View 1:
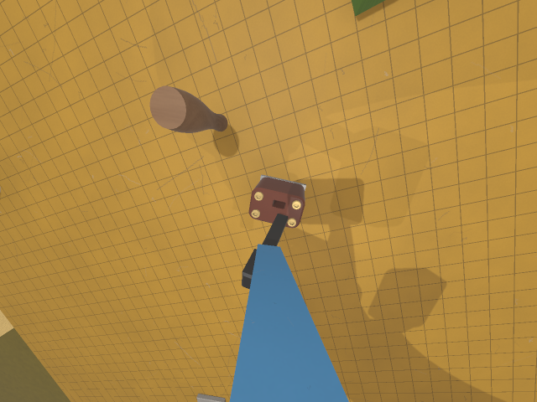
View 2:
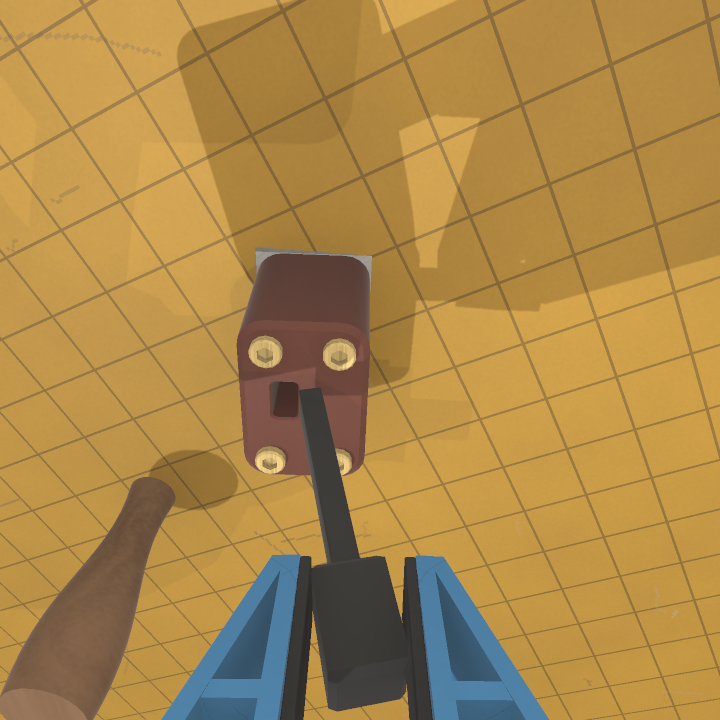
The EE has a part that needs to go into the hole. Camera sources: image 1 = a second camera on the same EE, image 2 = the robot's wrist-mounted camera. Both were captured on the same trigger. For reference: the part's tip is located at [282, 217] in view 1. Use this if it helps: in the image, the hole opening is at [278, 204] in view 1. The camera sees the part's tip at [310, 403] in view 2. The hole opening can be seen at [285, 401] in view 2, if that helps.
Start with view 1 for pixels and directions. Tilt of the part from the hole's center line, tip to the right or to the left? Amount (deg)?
8° right
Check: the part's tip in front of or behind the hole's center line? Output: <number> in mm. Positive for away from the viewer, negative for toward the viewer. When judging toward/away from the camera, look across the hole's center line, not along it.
5
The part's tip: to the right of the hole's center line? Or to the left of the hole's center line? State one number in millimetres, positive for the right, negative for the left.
4
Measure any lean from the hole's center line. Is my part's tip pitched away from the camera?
No.
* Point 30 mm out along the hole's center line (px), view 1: [272, 226]
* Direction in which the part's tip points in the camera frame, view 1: [0.33, -0.51, 0.79]
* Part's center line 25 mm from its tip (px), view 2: [334, 518]
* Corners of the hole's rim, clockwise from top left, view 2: [271, 382], [298, 383], [298, 418], [272, 417]
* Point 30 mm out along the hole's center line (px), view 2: [265, 518]
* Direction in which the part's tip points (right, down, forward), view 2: [-0.20, -0.65, 0.74]
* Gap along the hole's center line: 6 mm
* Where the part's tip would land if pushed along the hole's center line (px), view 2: [312, 383]
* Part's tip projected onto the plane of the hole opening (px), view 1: [283, 213]
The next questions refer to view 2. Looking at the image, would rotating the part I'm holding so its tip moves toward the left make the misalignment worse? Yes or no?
Yes
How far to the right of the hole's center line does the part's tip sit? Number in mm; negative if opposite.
5
